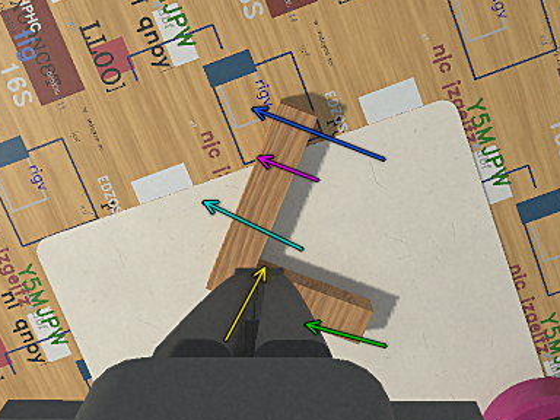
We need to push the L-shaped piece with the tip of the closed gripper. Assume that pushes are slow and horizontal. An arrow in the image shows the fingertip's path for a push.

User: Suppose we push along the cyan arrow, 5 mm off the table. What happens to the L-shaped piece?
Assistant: It slides along with almost no turn.
